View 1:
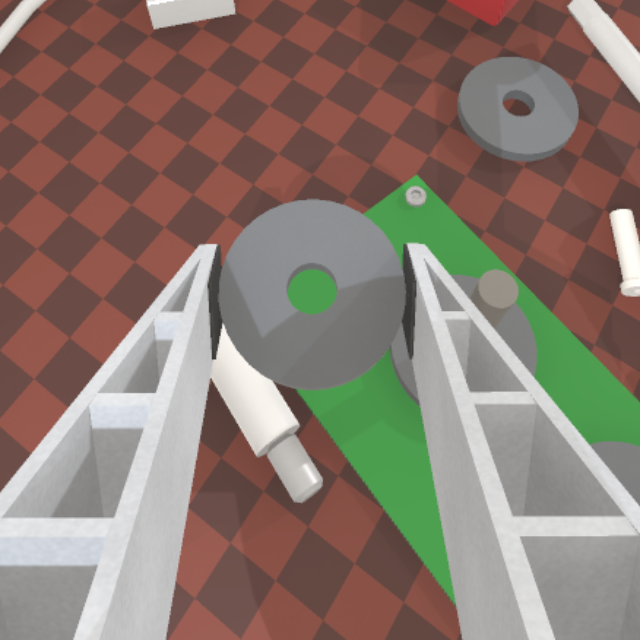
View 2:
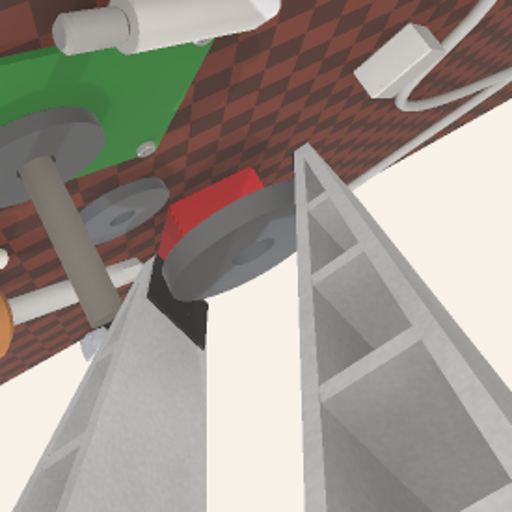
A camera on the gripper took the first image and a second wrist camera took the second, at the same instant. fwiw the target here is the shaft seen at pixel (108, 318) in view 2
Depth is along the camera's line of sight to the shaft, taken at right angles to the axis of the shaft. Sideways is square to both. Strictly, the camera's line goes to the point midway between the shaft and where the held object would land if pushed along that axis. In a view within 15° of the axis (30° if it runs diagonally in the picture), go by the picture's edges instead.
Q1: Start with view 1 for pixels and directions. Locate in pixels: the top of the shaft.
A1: x=498, y=288
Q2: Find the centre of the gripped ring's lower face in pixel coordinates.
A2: x=312, y=293
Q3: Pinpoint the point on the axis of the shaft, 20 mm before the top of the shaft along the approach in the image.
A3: x=521, y=251
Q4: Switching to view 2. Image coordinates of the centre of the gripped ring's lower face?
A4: x=242, y=231
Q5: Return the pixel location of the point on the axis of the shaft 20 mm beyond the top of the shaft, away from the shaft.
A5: x=149, y=403
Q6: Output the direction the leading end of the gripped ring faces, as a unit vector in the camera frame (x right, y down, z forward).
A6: [-0.47, -0.74, 0.49]
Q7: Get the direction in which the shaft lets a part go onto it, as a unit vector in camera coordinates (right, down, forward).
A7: [-0.51, -0.77, 0.38]
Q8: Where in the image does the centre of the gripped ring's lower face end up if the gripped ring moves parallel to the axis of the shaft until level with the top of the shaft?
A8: x=236, y=222
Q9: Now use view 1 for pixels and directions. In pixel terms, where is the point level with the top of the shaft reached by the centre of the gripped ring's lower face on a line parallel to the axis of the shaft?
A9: x=312, y=297
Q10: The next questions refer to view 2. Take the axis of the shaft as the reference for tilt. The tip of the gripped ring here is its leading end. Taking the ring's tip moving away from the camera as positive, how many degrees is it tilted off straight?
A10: 7°
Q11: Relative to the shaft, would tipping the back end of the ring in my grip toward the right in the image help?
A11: Yes
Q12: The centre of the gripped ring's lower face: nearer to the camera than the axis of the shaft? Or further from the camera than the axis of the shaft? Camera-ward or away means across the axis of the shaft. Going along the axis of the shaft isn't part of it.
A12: Nearer
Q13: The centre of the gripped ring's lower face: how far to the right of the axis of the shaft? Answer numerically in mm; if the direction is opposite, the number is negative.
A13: 33.5
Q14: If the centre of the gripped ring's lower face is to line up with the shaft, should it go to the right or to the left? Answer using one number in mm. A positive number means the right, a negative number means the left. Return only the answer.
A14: -33.5
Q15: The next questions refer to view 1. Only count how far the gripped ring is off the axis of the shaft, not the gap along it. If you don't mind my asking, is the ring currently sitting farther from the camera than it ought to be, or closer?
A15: closer
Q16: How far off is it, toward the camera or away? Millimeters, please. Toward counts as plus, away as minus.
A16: +15.5 mm
